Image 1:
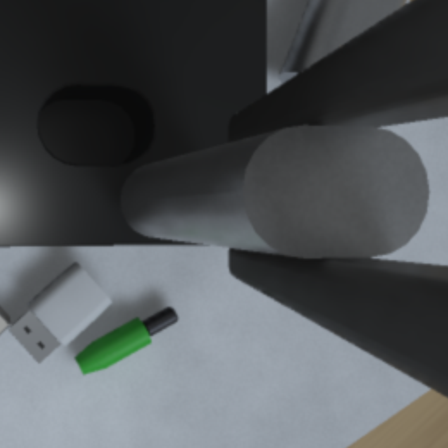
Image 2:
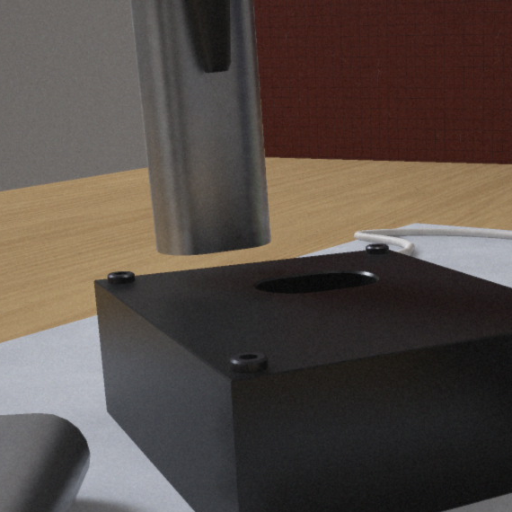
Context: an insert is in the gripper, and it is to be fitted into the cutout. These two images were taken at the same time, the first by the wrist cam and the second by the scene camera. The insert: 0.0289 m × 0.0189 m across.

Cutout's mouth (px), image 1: (97, 124)
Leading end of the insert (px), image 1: (175, 200)
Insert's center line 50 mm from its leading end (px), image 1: (255, 196)
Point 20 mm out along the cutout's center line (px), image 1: (111, 114)
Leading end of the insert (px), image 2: (214, 245)
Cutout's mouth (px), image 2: (317, 281)
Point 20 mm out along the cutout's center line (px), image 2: (314, 200)
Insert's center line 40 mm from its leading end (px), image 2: (200, 82)
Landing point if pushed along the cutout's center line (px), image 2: (216, 275)
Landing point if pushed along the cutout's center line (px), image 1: (167, 200)
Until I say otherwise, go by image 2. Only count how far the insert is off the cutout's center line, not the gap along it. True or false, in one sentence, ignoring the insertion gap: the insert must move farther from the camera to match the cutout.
False, it must not move farther from the camera.
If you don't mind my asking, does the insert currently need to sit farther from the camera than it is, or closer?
closer
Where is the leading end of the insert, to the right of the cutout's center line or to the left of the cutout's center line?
Left
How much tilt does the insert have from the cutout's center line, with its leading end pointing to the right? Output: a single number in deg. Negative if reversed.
1
